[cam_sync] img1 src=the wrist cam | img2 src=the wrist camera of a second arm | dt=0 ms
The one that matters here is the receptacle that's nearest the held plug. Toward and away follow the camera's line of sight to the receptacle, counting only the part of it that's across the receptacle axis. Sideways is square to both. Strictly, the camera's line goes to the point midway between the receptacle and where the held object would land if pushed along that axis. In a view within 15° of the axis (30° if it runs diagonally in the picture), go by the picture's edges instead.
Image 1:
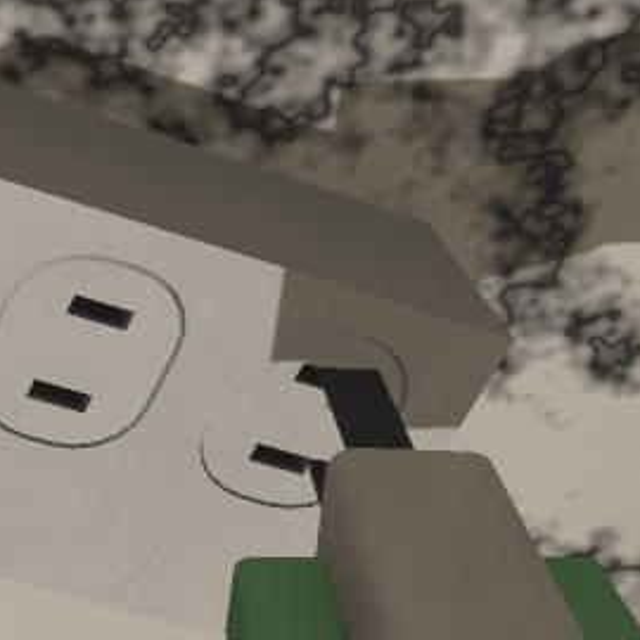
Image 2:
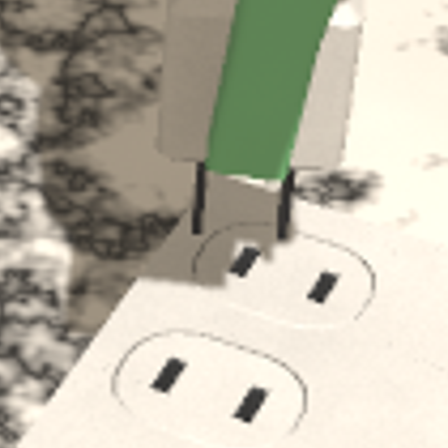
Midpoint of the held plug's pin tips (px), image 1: [342, 418]
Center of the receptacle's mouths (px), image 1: [303, 420]
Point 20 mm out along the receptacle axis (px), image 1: [364, 565]
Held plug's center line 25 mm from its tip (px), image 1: [419, 621]
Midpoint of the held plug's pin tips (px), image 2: [239, 224]
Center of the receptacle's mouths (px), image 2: [283, 274]
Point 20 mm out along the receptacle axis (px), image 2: [299, 168]
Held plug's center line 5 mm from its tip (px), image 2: [242, 199]
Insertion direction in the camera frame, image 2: [-0.04, 0.78, 0.63]
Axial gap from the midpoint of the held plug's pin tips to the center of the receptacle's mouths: 7.8 mm
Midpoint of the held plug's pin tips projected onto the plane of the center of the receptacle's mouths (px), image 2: [234, 264]
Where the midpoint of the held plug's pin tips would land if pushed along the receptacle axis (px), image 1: [319, 369]
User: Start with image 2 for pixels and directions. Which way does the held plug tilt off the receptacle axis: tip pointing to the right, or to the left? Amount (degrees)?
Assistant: Right, 1 degree
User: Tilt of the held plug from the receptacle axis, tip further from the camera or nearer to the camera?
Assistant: Further
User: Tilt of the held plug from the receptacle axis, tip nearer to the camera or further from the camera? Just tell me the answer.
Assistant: Further
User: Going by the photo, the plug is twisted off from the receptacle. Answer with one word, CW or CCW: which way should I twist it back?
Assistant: CW
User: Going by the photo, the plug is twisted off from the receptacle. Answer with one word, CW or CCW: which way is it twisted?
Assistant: CCW
